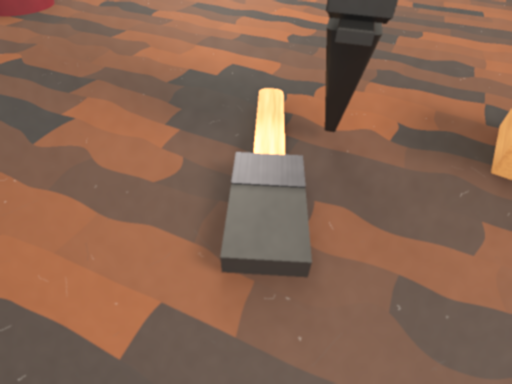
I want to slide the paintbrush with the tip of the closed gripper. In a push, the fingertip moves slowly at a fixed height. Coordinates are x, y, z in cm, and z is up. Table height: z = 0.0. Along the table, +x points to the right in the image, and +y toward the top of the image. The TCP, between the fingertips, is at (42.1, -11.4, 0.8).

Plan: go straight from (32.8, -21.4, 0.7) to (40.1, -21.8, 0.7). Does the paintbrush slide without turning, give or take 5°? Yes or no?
No
